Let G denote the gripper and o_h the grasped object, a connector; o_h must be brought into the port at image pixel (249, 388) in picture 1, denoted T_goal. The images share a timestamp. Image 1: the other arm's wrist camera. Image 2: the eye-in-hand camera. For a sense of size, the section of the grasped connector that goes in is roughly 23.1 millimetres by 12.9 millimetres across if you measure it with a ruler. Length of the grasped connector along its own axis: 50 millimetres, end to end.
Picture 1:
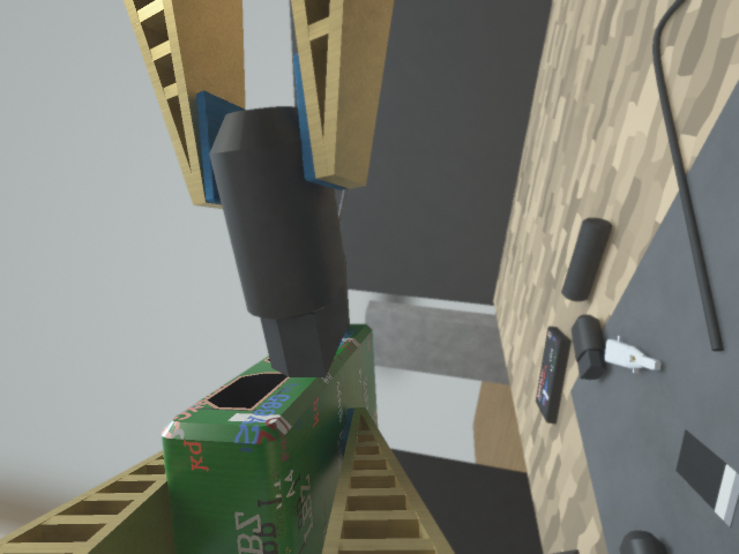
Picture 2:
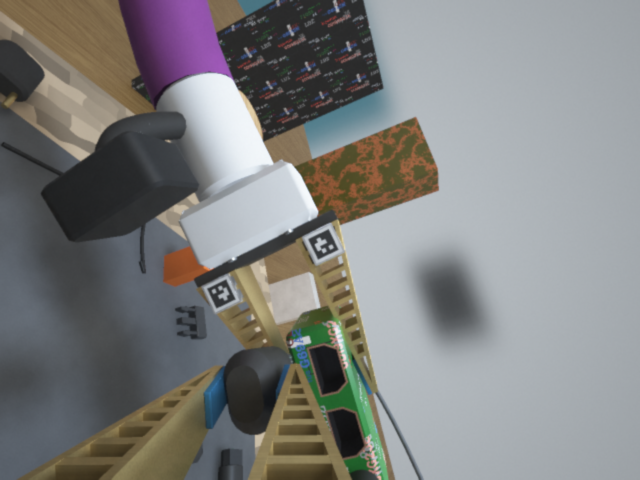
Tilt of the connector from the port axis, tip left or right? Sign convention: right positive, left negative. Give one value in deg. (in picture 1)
7
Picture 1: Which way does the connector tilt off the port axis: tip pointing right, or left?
right
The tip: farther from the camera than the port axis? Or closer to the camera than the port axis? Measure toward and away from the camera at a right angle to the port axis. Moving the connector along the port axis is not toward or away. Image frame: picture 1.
closer
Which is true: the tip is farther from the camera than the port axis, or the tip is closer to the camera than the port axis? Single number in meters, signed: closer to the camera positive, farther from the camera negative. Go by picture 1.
0.0141
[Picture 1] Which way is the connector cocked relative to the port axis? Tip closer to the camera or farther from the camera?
farther
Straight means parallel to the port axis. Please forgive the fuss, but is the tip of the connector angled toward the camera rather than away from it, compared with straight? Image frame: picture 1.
No
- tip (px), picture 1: (311,348)
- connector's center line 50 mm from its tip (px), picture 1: (266,113)
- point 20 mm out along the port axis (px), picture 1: (242,311)
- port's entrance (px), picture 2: (328,368)
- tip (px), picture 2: (282,375)
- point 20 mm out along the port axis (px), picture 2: (325,385)
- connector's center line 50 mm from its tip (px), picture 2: (244,393)
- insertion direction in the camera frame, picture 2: [0.12, -0.01, 0.99]
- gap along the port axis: 0.0122 m
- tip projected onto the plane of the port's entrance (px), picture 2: (286,366)
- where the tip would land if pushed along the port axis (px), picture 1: (315,400)
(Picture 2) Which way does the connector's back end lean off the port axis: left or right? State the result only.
left
